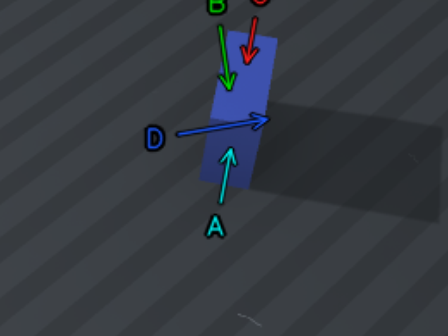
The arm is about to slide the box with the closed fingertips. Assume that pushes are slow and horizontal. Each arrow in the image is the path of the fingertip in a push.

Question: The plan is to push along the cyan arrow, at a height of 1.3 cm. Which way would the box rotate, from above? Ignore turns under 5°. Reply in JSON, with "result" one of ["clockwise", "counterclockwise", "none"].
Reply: {"result": "none"}
